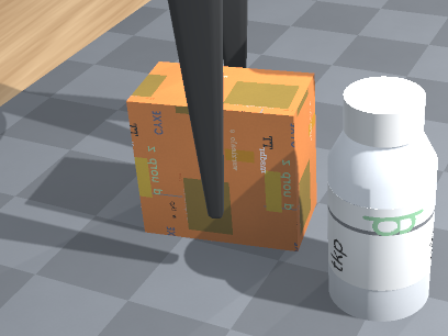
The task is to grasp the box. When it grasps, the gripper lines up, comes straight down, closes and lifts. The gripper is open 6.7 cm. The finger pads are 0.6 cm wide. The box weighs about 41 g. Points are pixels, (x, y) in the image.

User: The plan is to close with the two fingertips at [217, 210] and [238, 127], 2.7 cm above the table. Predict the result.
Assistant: It's held firmly, and lifts cleanly.
